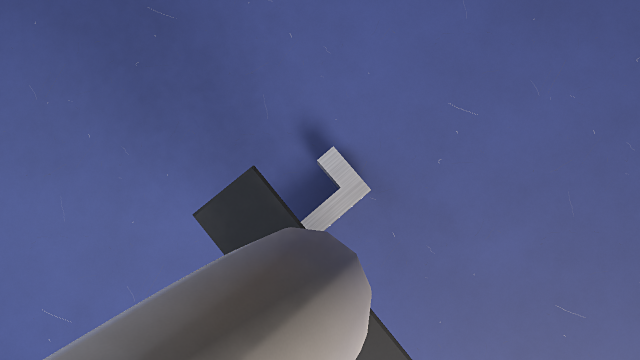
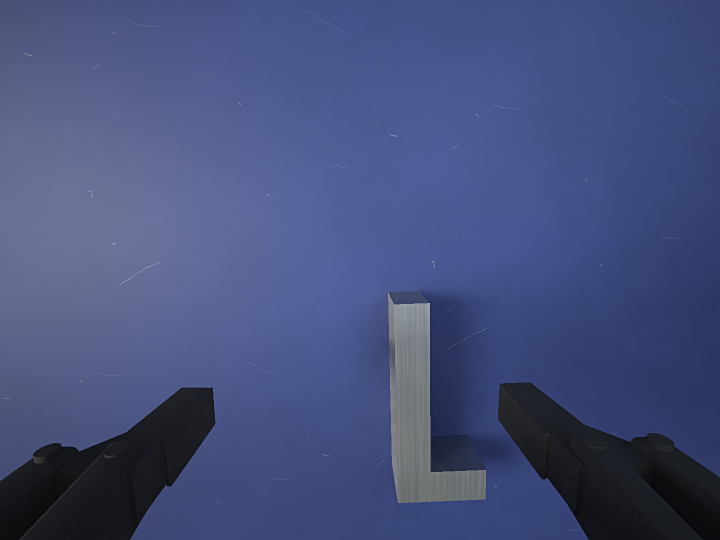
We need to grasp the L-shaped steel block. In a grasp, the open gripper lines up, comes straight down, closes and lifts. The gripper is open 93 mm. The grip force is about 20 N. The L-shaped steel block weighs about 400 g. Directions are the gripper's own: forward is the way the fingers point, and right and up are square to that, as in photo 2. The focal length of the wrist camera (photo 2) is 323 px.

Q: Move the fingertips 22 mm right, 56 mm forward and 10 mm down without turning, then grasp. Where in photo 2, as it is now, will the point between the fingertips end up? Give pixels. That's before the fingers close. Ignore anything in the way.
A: (400, 361)

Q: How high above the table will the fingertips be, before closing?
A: 9 mm

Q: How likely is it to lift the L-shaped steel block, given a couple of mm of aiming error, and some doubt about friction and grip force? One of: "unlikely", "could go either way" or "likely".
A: likely

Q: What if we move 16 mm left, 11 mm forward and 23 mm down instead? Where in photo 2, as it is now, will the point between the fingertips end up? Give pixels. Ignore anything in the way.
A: (313, 443)

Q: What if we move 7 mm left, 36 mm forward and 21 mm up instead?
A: (338, 311)
